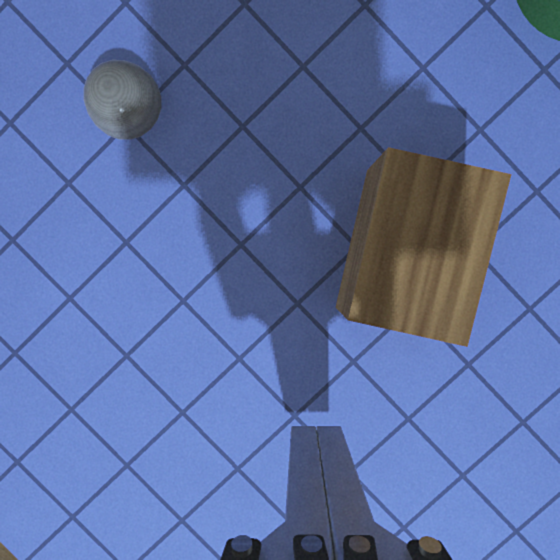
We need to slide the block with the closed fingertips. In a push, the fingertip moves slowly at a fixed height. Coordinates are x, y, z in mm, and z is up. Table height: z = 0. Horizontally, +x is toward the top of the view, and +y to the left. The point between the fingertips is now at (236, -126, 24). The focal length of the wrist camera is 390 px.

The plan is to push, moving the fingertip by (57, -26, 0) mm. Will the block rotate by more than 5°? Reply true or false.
false

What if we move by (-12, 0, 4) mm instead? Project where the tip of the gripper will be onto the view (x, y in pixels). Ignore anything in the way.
(316, 494)

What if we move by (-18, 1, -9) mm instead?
(312, 488)
